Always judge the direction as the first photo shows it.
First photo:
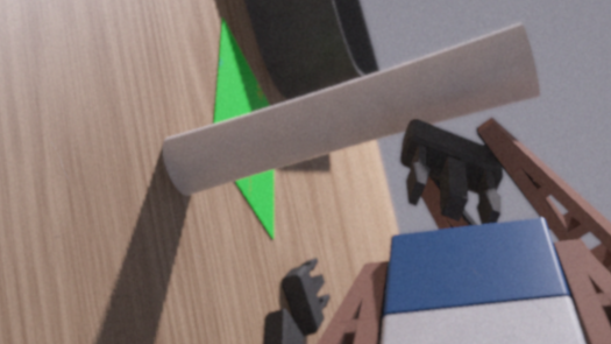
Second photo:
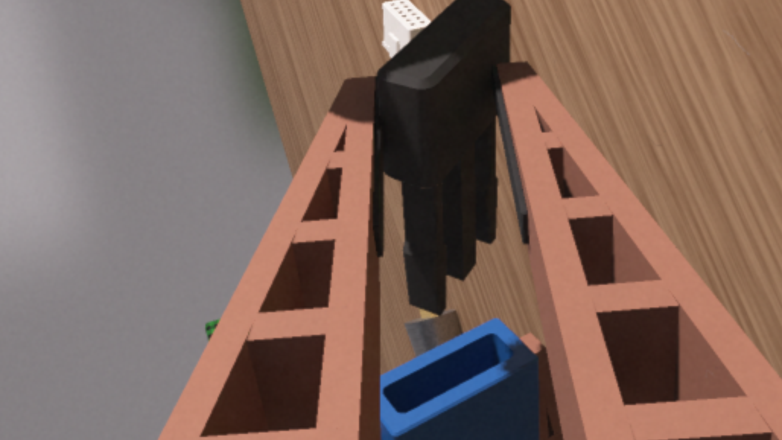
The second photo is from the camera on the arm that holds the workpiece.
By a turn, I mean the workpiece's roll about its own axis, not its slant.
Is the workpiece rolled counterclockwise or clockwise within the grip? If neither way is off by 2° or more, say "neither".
counterclockwise
